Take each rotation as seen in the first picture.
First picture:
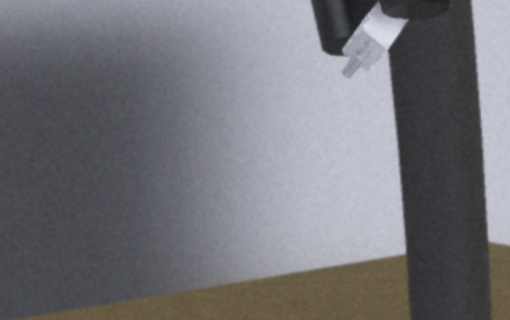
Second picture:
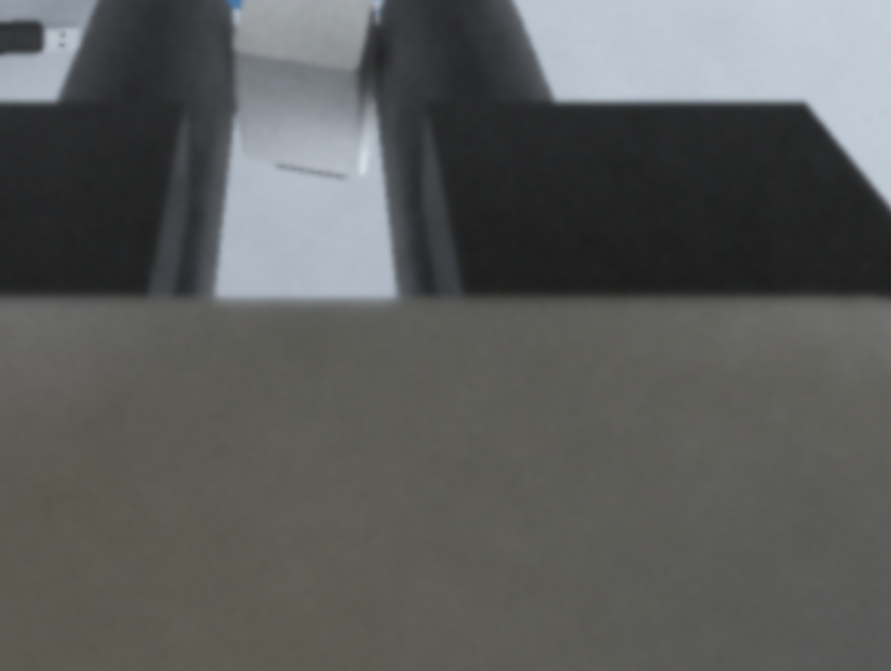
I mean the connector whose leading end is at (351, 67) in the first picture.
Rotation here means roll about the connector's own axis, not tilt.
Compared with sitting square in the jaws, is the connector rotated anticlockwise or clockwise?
Anticlockwise
